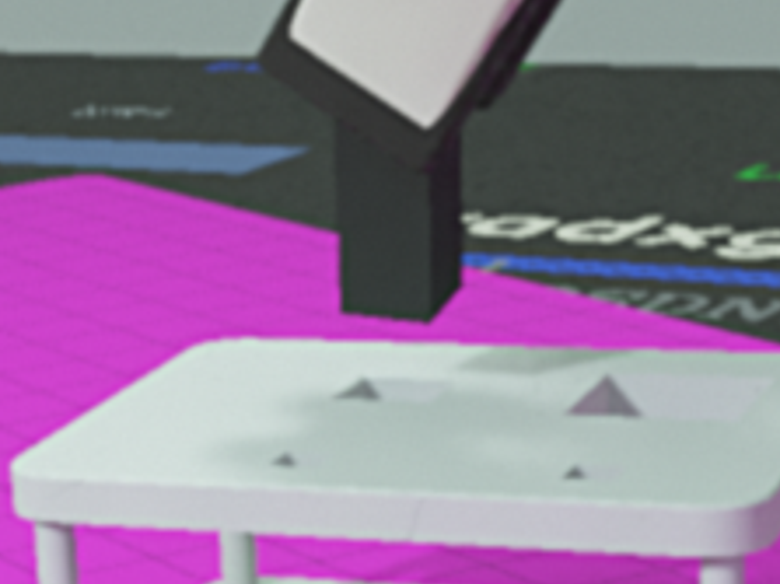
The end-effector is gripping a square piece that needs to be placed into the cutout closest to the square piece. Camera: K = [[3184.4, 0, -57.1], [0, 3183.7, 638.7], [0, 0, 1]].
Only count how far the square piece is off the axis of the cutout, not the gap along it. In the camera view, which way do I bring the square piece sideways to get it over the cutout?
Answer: To the left

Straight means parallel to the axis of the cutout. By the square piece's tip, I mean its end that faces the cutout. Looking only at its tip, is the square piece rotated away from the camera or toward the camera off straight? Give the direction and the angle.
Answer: Away from the camera, 10.8°

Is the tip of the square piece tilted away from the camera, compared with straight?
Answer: Yes
